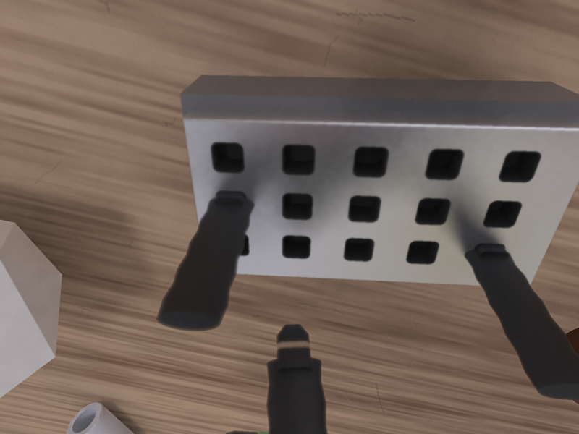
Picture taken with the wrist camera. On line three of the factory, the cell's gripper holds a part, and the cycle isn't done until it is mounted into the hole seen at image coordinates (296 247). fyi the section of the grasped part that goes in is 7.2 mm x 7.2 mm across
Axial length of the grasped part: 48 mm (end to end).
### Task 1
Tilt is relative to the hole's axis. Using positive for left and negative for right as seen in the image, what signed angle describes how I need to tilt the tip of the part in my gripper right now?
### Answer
-6.0°
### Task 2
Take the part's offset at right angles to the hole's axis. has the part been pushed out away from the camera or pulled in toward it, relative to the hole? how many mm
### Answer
pushed out away from the camera, 7.9 mm
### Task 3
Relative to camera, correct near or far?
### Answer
Near
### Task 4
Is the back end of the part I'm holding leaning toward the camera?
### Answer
No.
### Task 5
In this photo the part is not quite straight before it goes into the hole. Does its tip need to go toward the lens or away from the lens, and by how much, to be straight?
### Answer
Away from the lens, 7.7°
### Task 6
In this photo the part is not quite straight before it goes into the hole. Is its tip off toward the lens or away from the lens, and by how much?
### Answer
Toward the lens, 7.7°
